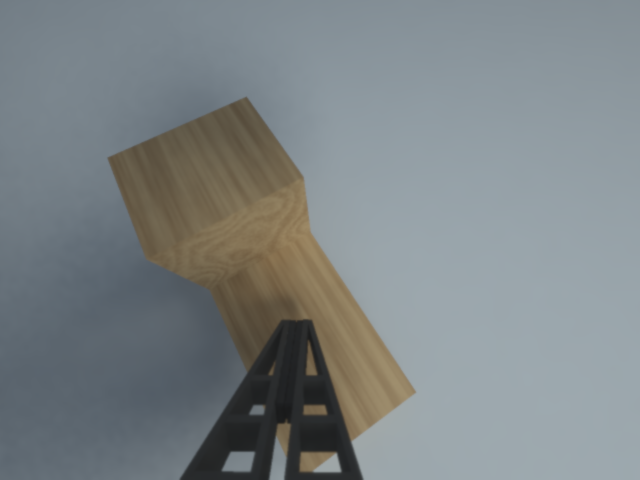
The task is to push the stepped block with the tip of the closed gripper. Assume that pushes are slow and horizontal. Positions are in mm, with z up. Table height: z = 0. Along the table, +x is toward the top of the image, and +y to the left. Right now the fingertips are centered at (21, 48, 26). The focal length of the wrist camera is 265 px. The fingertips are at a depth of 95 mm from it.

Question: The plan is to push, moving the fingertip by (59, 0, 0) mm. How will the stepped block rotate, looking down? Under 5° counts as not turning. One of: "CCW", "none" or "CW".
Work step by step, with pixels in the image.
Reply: The push goes from (297, 327) to (302, 187).
In the image, it goes mostly up.
The center of mass is at (253, 247). Projected to the push's height, it's at (251, 243).
The push's line passes right of the center of mass.
Pushing up, right of the center of mass, turns it counterclockwise.
Answer: CCW

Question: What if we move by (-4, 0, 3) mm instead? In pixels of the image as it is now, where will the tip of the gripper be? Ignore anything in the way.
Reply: (296, 339)
